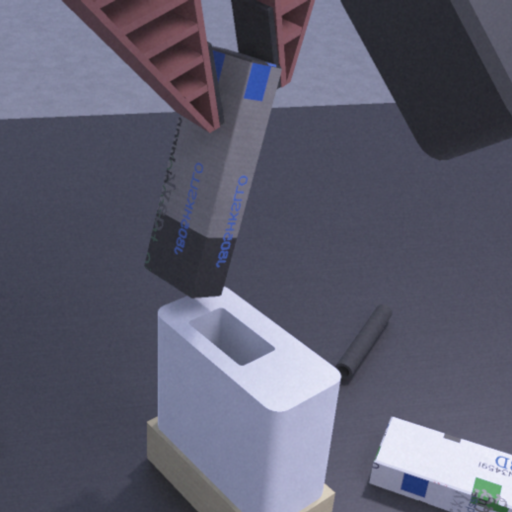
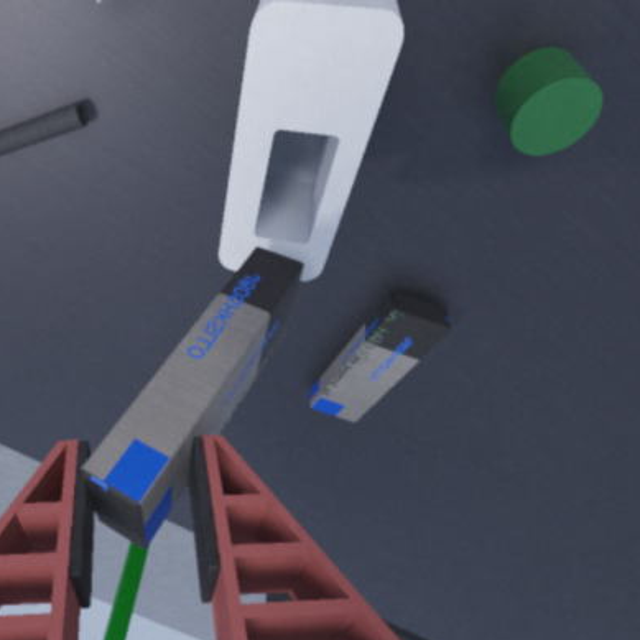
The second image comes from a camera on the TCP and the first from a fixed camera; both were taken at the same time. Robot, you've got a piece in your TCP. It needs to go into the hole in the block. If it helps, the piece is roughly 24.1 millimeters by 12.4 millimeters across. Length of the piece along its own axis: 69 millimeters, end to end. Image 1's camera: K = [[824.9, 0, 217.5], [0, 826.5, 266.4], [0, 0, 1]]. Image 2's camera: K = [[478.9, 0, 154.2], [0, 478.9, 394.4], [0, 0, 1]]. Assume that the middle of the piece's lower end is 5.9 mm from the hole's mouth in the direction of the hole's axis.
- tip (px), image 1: [181, 282]
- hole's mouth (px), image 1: [231, 335]
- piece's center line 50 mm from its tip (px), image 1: [222, 120]
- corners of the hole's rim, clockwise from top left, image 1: [186, 322], [222, 306], [277, 349], [241, 367]
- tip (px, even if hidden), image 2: [272, 291]
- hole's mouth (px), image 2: [292, 191]
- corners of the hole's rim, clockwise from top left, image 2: [274, 128], [341, 136], [308, 244], [252, 236]
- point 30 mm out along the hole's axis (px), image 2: [282, 274]
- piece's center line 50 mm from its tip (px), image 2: [168, 438]
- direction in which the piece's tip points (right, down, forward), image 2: [0.54, -0.70, 0.47]
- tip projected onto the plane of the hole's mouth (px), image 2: [274, 276]
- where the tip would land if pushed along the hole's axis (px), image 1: [181, 298]
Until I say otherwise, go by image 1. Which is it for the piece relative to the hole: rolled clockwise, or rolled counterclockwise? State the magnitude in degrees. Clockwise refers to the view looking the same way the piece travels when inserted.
counterclockwise, 1°
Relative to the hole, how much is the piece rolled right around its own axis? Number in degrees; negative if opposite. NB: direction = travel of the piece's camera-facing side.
1
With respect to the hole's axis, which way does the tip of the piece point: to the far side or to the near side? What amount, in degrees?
near side, 16°
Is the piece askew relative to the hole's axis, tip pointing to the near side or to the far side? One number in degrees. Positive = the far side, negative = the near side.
-16
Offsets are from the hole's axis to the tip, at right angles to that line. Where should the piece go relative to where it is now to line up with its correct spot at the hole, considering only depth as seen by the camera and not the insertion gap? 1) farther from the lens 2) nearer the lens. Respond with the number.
2
